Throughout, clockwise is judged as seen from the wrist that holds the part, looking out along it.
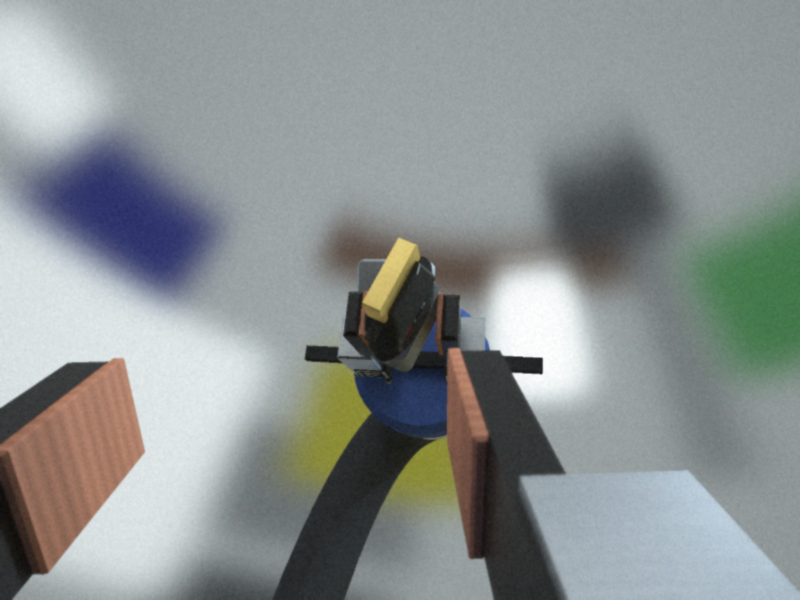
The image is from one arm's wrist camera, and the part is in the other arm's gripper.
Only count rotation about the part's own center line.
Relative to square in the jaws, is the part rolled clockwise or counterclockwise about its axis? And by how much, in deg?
Counterclockwise, 22 degrees
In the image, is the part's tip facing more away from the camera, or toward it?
Toward
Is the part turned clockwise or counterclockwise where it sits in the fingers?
Counterclockwise
